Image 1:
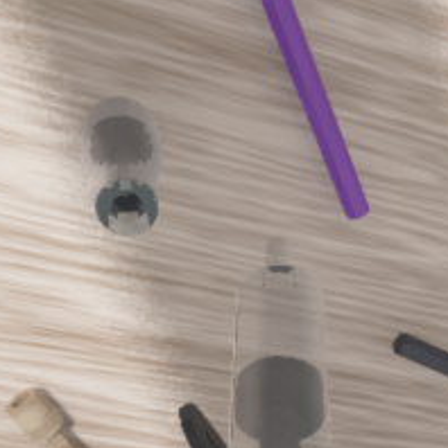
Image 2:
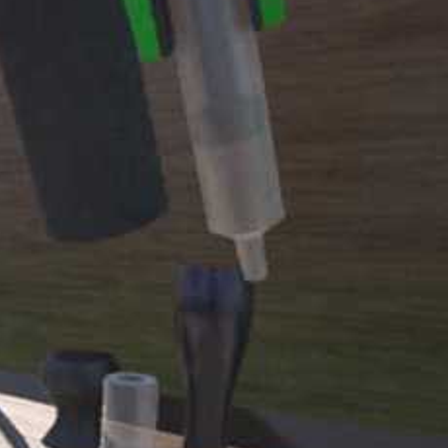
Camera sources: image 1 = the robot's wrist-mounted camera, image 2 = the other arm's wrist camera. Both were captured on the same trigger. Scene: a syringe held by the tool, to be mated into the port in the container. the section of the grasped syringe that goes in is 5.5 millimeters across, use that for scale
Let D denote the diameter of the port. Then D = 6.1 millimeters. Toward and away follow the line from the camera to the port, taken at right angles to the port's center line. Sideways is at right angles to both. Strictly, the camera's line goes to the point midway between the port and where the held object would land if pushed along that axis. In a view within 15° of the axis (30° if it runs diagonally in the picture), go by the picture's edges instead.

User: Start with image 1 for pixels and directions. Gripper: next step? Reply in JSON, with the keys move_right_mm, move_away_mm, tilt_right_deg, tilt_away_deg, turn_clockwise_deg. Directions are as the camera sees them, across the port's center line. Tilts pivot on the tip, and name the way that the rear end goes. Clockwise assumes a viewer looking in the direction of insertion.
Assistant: {"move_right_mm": -23.9, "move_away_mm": -6.8, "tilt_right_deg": 15, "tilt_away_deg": -17, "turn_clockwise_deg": 0}
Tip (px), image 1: (279, 246)
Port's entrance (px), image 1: (127, 207)
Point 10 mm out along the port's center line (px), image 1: (129, 224)
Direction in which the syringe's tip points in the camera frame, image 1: [-0.02, -0.74, 0.67]
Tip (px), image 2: (255, 276)
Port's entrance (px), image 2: (131, 378)
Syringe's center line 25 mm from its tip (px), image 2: (235, 164)
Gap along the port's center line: 25.0 mm
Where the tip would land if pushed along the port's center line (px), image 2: (247, 391)
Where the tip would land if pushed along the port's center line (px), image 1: (254, 202)
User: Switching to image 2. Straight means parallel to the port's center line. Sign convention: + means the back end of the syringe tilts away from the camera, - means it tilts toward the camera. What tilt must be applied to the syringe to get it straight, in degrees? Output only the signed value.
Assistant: +19
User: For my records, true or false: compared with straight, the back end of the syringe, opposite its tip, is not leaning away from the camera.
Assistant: True
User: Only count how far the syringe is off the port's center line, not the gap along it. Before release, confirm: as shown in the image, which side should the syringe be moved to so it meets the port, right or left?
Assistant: Left
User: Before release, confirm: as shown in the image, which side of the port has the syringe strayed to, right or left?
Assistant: Right
